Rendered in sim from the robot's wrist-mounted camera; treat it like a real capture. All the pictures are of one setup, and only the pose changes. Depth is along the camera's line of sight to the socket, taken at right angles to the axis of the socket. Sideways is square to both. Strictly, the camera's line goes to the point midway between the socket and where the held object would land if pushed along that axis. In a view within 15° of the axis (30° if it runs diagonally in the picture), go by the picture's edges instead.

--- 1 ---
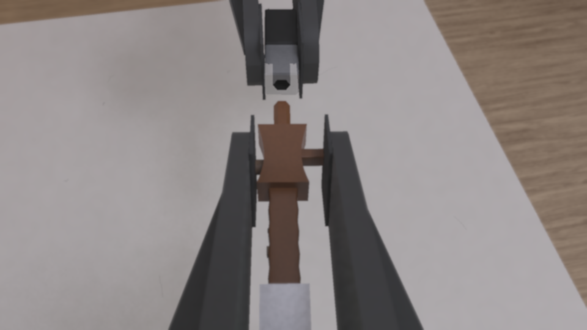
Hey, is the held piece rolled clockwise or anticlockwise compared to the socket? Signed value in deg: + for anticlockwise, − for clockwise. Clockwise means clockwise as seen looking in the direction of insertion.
0
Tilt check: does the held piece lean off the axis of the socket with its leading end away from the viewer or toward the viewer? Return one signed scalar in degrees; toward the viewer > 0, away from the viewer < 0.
0
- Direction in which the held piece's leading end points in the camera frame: [-0.02, -0.83, 0.56]

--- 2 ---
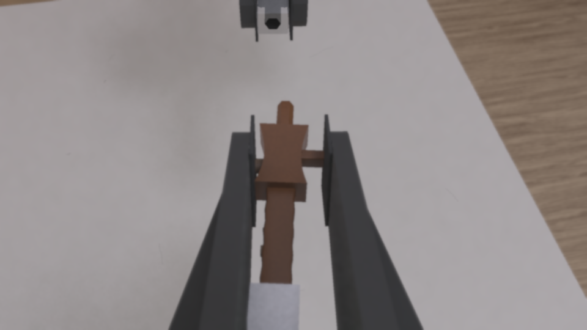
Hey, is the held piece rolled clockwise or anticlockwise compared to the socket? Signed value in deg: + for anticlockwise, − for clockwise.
0
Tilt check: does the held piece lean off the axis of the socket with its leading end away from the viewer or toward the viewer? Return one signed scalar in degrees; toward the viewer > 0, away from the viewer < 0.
0
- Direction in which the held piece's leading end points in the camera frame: [0.04, -0.83, 0.56]

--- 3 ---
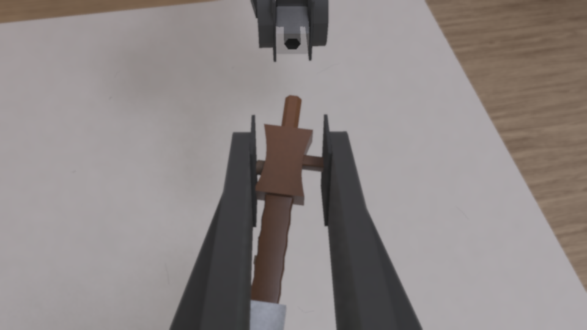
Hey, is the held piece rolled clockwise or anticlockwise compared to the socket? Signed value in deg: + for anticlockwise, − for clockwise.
0
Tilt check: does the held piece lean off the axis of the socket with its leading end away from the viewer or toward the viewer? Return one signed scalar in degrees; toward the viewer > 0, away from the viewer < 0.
+17
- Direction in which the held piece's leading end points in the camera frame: [0.13, -0.94, 0.31]

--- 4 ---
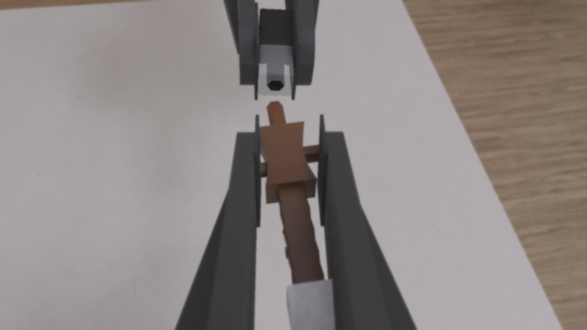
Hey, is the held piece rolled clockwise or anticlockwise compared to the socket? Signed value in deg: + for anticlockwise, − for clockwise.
+3
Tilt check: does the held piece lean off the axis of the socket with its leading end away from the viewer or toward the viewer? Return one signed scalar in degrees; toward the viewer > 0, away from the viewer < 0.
0
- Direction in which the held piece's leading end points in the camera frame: [-0.17, -0.82, 0.55]

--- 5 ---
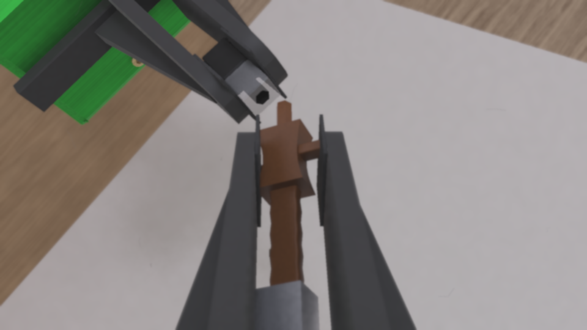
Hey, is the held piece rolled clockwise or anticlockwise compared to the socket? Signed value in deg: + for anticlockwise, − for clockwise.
-3
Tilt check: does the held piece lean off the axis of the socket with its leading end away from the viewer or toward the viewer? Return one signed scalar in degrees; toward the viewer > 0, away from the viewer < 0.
-6
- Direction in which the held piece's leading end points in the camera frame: [-0.02, -0.83, 0.56]

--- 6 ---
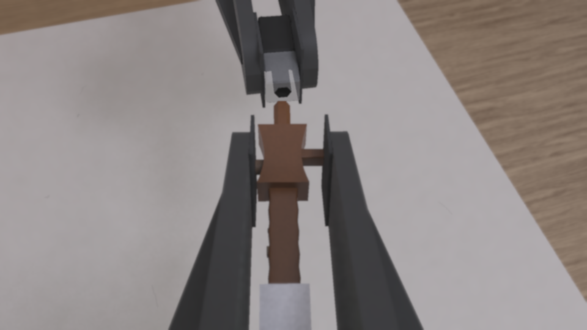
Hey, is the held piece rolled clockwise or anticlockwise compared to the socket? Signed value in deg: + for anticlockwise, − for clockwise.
0
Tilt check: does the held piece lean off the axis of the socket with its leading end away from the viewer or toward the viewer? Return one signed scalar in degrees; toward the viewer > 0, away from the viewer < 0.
-1
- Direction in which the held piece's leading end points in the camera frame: [-0.02, -0.83, 0.56]

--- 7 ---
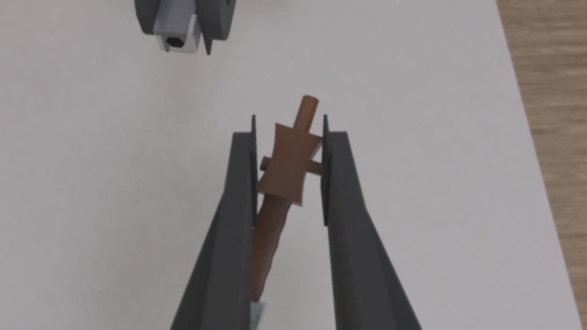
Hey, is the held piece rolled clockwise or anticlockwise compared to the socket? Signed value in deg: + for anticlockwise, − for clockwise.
0
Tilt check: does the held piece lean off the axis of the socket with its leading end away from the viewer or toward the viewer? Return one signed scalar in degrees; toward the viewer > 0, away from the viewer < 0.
+16
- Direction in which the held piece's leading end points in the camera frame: [0.31, -0.94, 0.14]

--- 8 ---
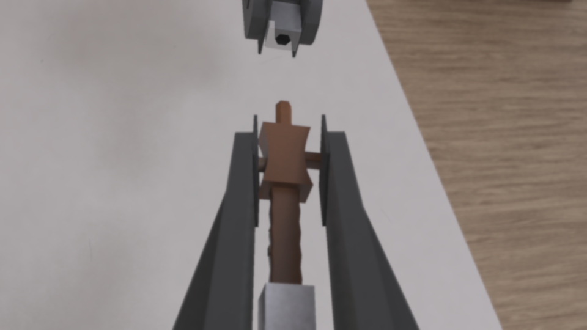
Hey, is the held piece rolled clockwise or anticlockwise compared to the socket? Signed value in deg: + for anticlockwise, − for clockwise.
0
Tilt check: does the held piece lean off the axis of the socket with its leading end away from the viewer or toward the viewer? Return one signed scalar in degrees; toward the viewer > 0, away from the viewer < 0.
0
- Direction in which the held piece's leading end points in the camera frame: [-0.02, -0.83, 0.56]
